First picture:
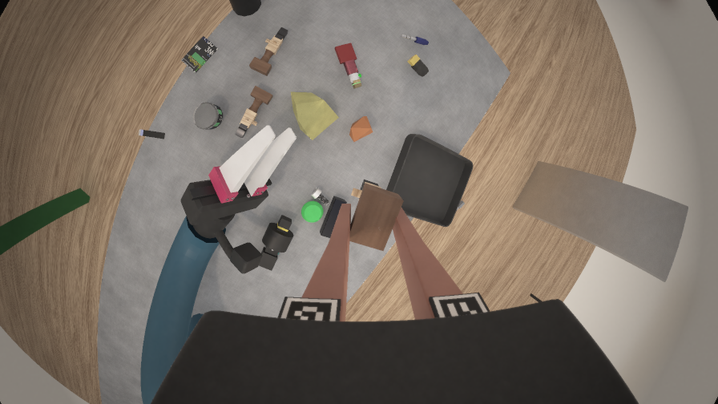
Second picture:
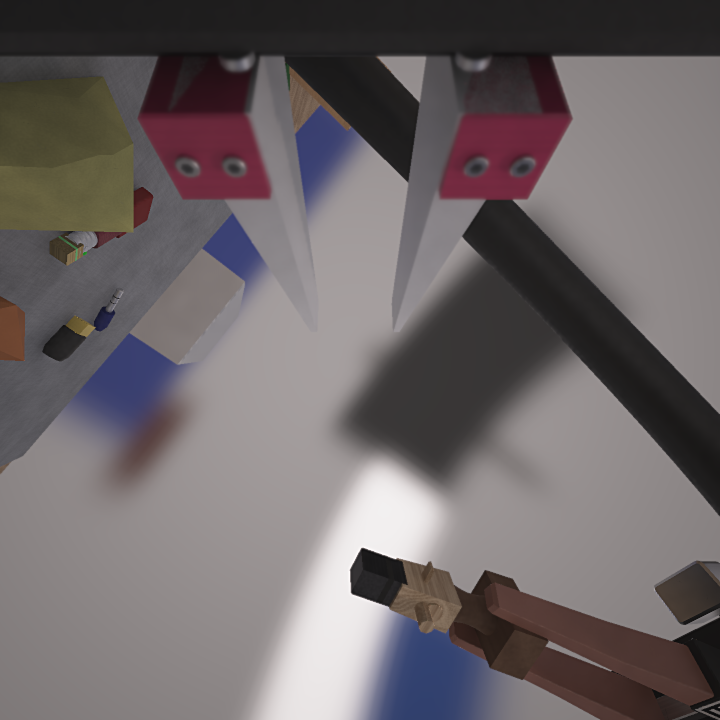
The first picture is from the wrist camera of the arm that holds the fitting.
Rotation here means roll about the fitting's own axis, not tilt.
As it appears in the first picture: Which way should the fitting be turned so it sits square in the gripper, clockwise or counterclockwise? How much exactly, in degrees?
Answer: Counterclockwise, 18 deg
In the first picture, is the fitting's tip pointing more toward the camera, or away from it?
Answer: Away
